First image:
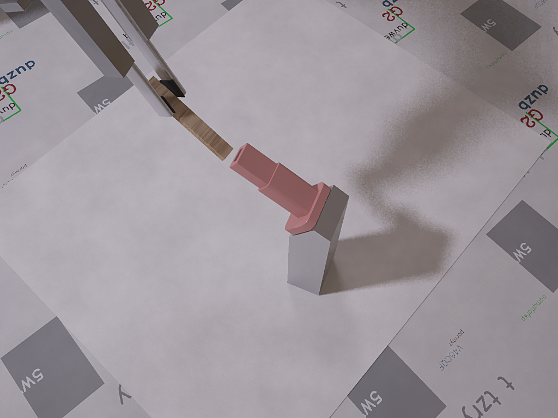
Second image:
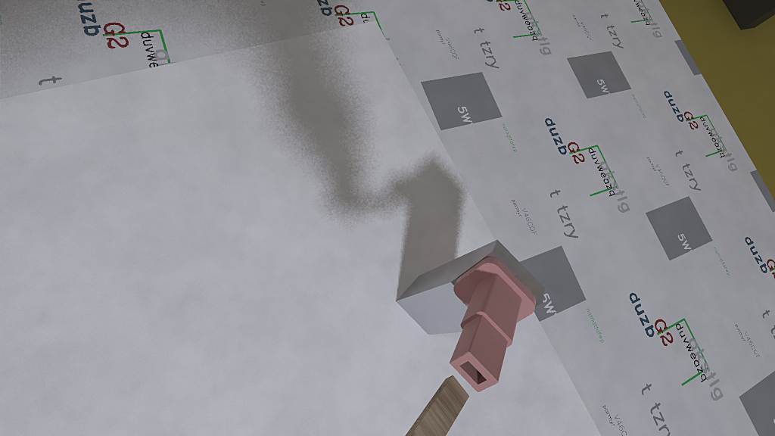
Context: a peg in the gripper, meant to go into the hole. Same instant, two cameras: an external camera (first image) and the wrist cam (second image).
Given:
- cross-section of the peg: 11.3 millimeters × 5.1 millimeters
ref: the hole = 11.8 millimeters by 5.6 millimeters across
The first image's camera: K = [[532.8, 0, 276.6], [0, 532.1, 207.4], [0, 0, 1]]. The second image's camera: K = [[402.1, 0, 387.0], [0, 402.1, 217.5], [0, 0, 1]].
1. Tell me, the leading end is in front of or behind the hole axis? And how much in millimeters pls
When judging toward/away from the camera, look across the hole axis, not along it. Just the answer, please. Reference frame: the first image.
behind, 8 mm
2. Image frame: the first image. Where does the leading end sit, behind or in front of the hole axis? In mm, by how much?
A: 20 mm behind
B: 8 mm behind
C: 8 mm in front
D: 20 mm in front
B
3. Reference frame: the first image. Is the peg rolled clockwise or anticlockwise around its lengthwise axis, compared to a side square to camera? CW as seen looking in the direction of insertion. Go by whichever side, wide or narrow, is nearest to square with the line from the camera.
anticlockwise
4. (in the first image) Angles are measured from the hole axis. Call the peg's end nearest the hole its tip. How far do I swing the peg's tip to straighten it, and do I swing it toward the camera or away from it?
7°, away from the camera
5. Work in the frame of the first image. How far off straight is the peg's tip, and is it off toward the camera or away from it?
7°, toward the camera
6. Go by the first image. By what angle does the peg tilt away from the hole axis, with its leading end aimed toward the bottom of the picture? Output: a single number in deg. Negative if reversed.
7
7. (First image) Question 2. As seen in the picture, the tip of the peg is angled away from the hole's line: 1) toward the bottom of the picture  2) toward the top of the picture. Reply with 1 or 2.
1
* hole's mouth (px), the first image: (238, 155)
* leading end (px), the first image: (228, 154)
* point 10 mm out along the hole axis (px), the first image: (226, 147)
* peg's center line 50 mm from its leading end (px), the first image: (175, 107)
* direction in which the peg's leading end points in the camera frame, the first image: [0.72, 0.65, 0.22]
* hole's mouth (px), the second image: (473, 372)
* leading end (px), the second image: (457, 387)
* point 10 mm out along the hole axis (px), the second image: (467, 389)
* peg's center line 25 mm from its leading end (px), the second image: (432, 425)
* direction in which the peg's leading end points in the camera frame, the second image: [0.54, -0.28, 0.79]
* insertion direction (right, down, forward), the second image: [0.40, -0.38, 0.83]
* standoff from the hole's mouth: 4 mm
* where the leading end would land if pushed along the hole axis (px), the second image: (459, 380)
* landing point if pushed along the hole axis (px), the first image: (233, 158)
